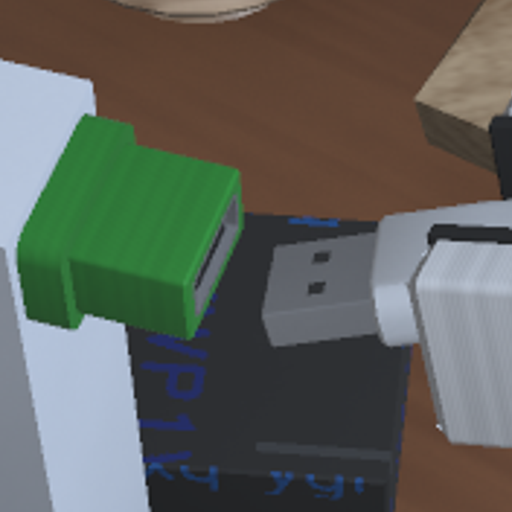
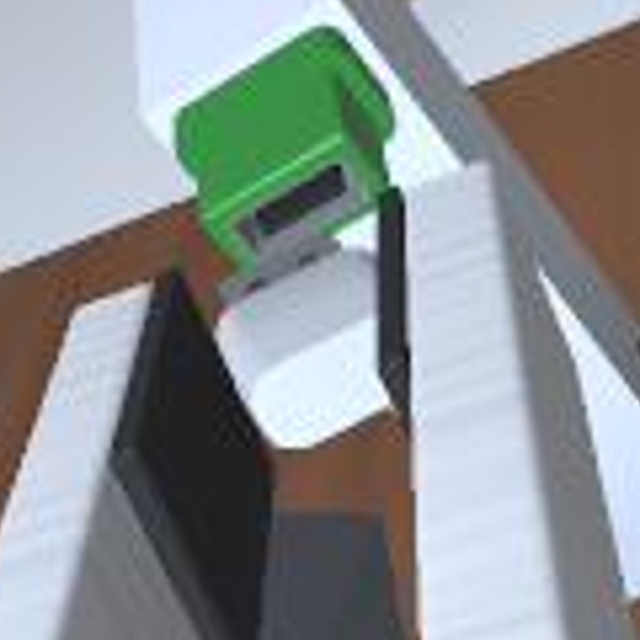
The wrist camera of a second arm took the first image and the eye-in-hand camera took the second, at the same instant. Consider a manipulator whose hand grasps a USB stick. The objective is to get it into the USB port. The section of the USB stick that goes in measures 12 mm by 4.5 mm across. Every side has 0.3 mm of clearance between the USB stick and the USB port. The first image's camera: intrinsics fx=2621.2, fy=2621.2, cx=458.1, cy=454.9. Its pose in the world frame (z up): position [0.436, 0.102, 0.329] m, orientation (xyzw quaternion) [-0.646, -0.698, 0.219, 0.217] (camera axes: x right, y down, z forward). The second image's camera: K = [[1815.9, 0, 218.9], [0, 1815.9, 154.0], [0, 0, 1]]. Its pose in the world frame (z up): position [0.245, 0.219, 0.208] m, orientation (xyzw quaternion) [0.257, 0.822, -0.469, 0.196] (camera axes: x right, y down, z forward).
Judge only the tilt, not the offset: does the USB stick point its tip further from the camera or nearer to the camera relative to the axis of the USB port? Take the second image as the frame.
further
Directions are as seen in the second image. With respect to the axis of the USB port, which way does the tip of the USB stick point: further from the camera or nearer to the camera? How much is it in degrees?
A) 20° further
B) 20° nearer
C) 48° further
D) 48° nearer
A
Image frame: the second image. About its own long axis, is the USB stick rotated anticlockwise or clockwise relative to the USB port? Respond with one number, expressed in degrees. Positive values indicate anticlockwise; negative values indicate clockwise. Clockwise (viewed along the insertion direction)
-11
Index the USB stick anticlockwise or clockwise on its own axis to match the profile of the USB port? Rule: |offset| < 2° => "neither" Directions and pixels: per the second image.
anticlockwise
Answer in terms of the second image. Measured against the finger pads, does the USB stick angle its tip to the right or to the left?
left
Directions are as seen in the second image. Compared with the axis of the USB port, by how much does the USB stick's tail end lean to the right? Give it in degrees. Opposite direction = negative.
8
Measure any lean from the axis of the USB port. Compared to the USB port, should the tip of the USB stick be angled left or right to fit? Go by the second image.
Right.
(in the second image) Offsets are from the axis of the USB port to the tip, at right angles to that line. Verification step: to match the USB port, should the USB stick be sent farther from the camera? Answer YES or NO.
NO
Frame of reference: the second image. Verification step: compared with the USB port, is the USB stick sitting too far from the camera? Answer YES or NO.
YES
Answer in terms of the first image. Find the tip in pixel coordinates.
(272, 296)
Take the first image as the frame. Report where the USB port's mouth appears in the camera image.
(216, 254)
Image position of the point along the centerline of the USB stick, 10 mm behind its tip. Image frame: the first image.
(363, 284)
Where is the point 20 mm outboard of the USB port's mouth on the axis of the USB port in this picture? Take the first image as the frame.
(395, 298)
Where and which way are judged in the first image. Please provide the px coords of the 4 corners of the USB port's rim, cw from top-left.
(234, 196), (237, 227), (197, 313), (194, 283)
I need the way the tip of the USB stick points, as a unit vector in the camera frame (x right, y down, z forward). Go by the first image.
[-0.97, 0.12, 0.19]
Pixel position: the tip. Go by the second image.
(281, 275)
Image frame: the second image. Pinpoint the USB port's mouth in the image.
(298, 210)
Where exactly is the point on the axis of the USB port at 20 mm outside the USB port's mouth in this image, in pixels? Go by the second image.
(320, 338)
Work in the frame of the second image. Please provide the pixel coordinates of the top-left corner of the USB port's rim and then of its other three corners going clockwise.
(230, 224), (338, 160), (366, 195), (259, 258)
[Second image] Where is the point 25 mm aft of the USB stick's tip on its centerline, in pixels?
(334, 361)
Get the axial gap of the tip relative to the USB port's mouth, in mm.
7 mm
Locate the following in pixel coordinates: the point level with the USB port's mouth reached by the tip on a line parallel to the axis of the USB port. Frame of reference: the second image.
(274, 230)
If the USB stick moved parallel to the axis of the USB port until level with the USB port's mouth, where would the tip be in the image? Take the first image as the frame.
(206, 280)
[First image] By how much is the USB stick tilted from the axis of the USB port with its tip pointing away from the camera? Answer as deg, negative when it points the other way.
2
